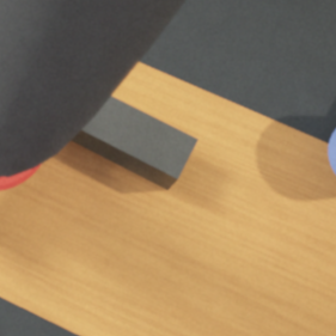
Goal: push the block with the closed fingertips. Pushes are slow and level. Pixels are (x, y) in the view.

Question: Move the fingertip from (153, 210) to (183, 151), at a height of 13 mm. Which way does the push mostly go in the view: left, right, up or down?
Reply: up

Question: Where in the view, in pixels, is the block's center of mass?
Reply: (124, 137)

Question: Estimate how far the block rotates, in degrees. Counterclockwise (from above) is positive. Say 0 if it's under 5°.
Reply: 29
